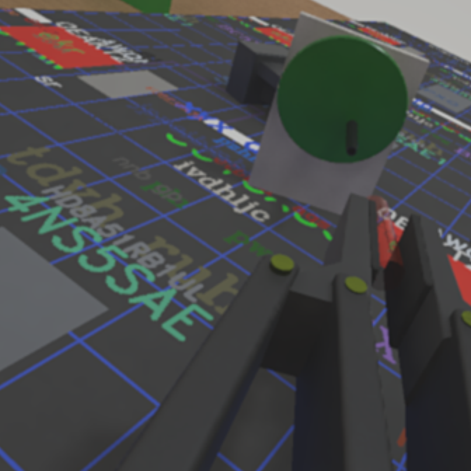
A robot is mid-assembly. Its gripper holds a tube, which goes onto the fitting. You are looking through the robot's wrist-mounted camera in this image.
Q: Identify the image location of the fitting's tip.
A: (351, 151)

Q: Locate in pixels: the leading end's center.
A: (371, 208)

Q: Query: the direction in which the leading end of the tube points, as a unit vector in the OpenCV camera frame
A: [-0.07, -0.49, 0.87]

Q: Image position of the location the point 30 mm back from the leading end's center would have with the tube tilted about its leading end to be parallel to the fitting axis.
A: (375, 265)

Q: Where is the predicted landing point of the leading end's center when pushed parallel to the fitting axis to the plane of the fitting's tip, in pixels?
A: (368, 154)

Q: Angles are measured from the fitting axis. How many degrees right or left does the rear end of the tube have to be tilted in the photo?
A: 4.6° left.

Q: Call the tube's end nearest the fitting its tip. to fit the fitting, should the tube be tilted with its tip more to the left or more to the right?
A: right

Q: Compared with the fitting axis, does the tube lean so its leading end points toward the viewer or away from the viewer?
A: toward

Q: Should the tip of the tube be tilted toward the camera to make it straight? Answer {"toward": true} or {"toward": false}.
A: {"toward": false}

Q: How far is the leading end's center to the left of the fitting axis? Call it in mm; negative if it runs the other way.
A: -7

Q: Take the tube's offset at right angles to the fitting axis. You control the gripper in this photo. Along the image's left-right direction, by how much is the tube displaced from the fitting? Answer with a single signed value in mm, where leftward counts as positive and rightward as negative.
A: -7 mm

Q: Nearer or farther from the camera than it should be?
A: farther

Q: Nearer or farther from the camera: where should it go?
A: nearer
